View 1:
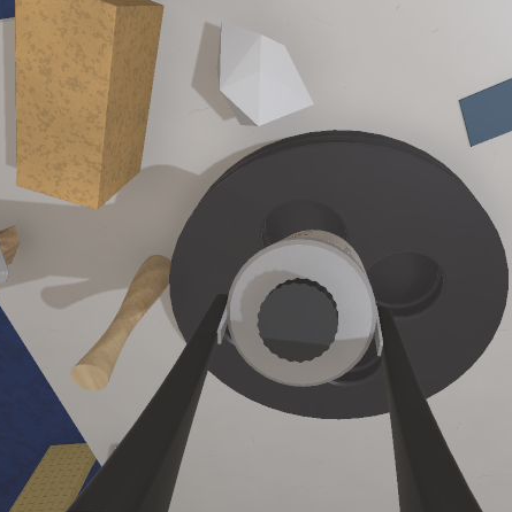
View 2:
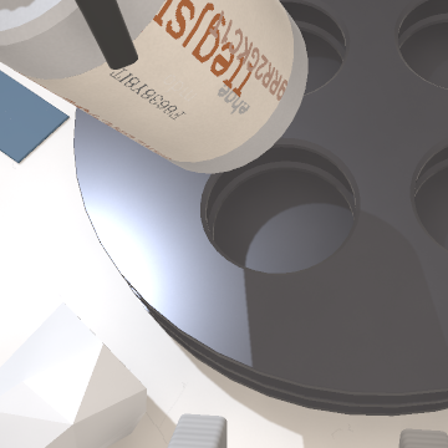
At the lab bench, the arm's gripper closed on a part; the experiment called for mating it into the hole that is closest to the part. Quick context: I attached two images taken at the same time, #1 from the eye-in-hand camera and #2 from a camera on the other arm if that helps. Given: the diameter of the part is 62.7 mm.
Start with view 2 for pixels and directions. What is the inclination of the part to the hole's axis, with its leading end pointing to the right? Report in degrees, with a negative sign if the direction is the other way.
+22

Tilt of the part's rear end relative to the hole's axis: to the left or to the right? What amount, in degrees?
22° left

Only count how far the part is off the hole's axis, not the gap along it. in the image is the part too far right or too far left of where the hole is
too far left

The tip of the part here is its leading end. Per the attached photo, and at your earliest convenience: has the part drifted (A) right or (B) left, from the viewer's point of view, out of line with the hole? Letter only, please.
B

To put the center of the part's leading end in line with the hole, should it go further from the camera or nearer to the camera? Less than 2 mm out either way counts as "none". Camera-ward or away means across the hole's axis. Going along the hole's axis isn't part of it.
Nearer

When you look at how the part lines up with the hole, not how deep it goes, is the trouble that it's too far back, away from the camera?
Yes

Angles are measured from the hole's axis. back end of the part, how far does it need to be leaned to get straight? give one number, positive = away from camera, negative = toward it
+10°

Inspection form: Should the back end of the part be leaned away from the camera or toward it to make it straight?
The back end should be leaned 10° away from the camera.
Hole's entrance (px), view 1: (304, 240)
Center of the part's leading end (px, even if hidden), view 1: (313, 280)
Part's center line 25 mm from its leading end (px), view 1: (311, 287)
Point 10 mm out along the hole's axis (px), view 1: (303, 247)
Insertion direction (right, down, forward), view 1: [0.02, -0.51, 0.86]
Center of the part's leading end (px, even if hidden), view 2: (224, 86)
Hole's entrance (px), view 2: (280, 203)
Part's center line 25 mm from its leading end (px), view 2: (183, 49)
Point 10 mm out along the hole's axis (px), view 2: (278, 190)
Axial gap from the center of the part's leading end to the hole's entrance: 68.7 mm
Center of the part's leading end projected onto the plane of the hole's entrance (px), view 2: (249, 196)
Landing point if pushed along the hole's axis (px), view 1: (316, 229)

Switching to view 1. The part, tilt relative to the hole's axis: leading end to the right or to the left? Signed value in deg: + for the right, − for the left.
+4
